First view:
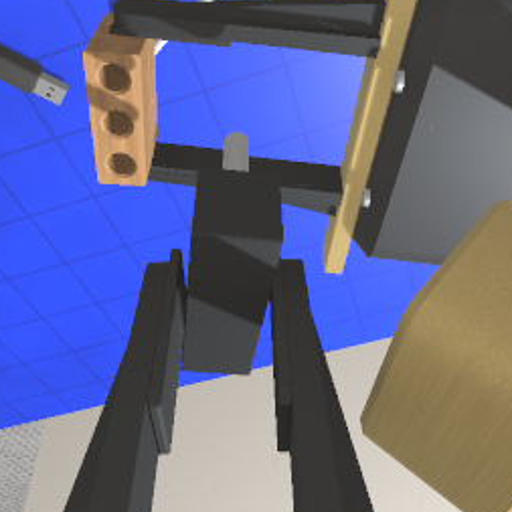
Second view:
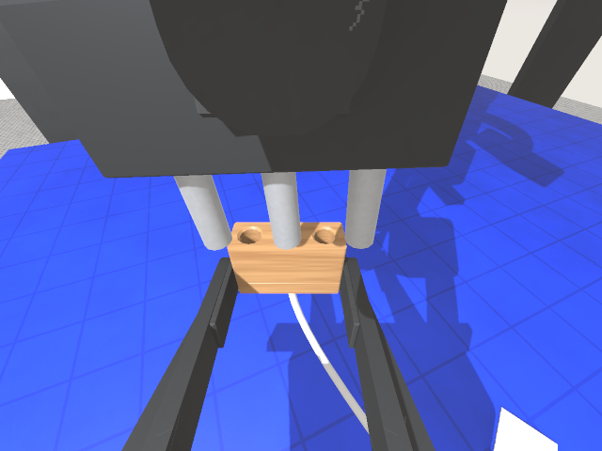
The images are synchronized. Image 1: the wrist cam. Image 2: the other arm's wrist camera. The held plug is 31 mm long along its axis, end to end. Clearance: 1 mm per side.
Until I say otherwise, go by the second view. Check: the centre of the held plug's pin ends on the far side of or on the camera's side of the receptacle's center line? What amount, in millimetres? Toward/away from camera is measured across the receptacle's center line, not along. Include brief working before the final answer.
The second view: leading end at (287, 239), receptacle at (287, 234)
The first view: leading end at (230, 189), receptacle at (117, 124)
Let g be the gap along the axis, d the offset away from the second view's camera, and s the offset to the right in the second view
s ≈ -0.1 mm
In the second view it looks -0.8 mm out along the axis: 0.73 g + 0.69 d = -0.8
In the first view it looks 25.4 mm across the axis (right is positive): -0.91 d - 0.42 s = 25.4
Solving: g = 25.2 mm, d = -27.9 mm
Answer: Camera's side, 27.9 mm
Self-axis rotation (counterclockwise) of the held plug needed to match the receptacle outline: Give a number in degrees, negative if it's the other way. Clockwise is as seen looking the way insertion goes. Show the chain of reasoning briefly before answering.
Across its leading end, its midline runs from (206, 240) to (372, 238)
Matched to the receptacle, that would run from (205, 243) to (371, 235)
So it's rolled about 3° clockwise
Answer: 3
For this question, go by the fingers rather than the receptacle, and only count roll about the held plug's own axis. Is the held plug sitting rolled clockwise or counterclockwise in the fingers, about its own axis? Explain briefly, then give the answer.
Across its leading end, its midline runs from (206, 240) to (372, 238)
Square in the fingers, that would run from (203, 248) to (369, 230)
So it's rolled about 8° clockwise
Answer: Clockwise
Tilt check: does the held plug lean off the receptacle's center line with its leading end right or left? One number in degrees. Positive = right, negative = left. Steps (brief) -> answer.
Leading end at (287, 239)
10 mm back along its center line: (280, 189)
If it were straight, that would be at (284, 189)
The difference has a component of 4.3 px left
At about 7.0 px/mm, that's 4.3 / 7.0 = 0.6 mm
Its tail end leans asin(0.6 / 10) = 3° that way, so its leading end points right
Answer: 3
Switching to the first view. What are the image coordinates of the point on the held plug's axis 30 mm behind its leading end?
(225, 310)
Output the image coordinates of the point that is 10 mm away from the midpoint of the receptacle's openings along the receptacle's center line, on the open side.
(108, 147)
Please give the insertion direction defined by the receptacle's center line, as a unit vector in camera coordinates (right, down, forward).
[-0.01, -0.63, 0.78]
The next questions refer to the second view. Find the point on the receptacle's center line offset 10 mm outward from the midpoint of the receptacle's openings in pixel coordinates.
(286, 210)
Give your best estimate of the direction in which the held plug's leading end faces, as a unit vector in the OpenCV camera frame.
[0.06, 0.75, 0.66]
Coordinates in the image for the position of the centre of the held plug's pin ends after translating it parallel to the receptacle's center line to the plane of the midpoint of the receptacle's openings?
(291, 315)
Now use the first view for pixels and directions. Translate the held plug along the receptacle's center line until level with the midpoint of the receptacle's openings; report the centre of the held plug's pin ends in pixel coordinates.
(232, 125)
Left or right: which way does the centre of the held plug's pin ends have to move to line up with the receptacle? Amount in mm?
Left, 27.1 mm
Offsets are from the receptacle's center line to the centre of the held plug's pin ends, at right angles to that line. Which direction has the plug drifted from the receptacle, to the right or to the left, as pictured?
It has drifted to the right.
